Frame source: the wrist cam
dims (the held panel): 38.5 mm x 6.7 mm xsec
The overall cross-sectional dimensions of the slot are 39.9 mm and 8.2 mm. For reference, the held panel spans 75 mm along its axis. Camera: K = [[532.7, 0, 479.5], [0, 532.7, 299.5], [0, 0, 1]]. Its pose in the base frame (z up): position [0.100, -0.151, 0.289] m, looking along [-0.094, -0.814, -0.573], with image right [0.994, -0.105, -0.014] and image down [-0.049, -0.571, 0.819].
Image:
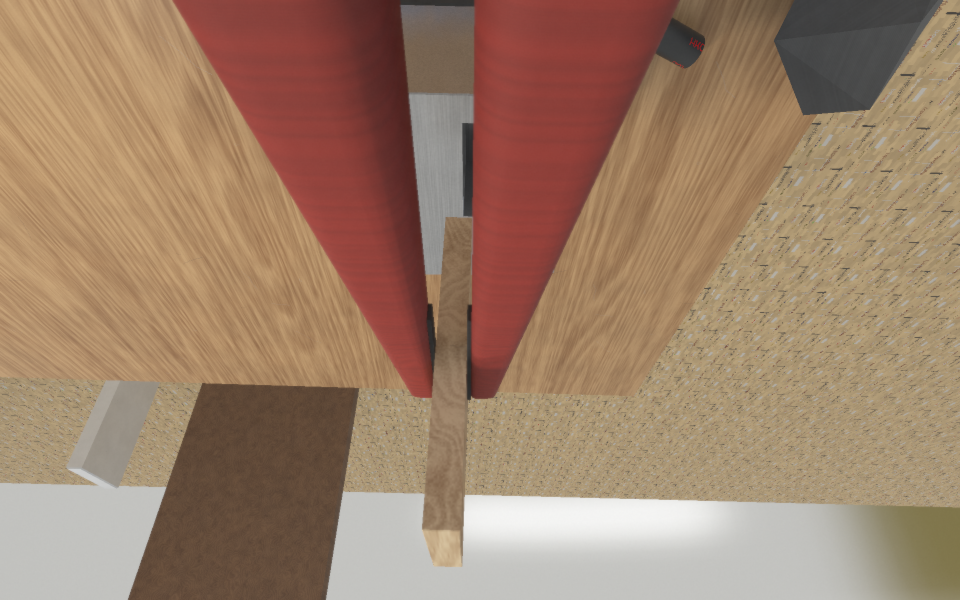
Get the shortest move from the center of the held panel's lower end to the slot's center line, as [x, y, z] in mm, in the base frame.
[3.3, -2.9, 0.0]
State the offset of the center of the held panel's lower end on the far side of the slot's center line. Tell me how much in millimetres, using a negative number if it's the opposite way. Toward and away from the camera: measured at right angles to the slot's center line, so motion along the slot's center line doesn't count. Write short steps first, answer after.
Tip at x=459, y=264, slot at x=475, y=174
Gap along the axis ≈ 40.1 mm
Pushed straight in, it lands at x=464, y=168
Its miss has a component of 5.4 px towards the camera
Scale that way ≈ 2.33 px/mm
Offset = 5.4 / 2.33 = 2.3 mm
So: -2.3
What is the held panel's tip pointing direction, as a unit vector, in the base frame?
[0.00, 0.00, -1.00]
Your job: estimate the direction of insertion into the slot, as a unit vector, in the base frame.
[0.00, 0.00, -1.00]
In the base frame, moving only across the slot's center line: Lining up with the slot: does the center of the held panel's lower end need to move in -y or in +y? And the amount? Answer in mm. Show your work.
Move right ≈ 3.7 mm, along [0.99, -0.15, 0.00]
Move away from the camera ≈ 2.3 mm, along [-0.15, -0.99, 0.00]
y: 3.7 × -0.15 + 2.3 × -0.99 = -2.8 mm
So: 2.8 mm -y
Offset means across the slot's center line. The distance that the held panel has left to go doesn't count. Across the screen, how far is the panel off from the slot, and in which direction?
3.7 mm to the left
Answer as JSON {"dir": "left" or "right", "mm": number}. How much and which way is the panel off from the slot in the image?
{"dir": "left", "mm": 3.7}
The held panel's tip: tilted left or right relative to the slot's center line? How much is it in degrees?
0 deg
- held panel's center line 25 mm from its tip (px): x=455, y=339
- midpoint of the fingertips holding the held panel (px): x=453, y=392
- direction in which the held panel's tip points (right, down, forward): [0.02, -0.82, 0.57]
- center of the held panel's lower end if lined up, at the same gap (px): x=472, y=269
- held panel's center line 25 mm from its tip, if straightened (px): x=456, y=339
